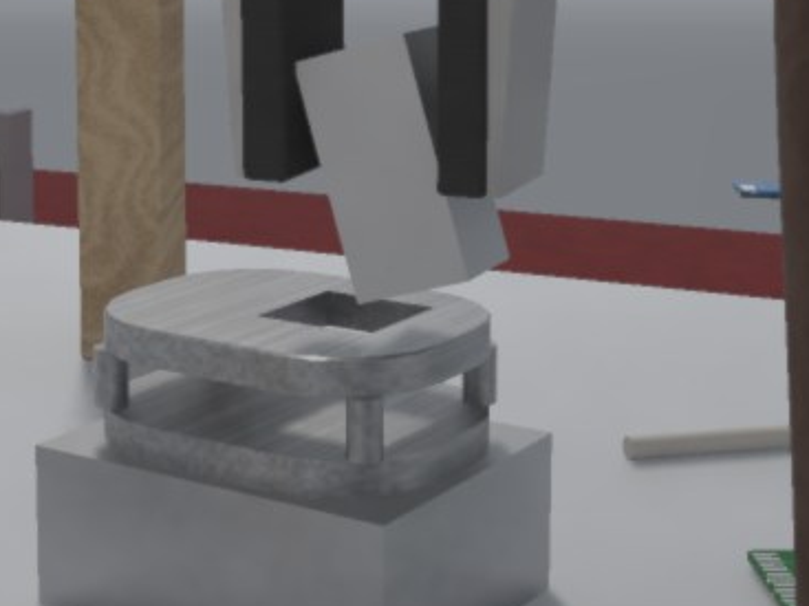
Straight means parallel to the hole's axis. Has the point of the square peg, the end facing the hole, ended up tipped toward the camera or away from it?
Toward the camera

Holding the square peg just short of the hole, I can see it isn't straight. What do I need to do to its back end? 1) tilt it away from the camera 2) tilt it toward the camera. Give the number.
2

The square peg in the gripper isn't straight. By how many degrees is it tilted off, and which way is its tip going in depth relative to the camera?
7°, tip toward the camera

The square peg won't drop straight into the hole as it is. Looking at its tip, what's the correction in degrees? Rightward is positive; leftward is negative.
-15°

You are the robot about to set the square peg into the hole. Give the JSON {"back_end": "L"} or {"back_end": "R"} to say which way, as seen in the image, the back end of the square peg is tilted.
{"back_end": "L"}

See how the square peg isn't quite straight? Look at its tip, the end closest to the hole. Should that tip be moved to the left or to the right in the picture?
Left

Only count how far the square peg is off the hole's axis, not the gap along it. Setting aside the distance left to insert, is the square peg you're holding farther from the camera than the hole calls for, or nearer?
Nearer

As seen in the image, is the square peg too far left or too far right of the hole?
Too far right
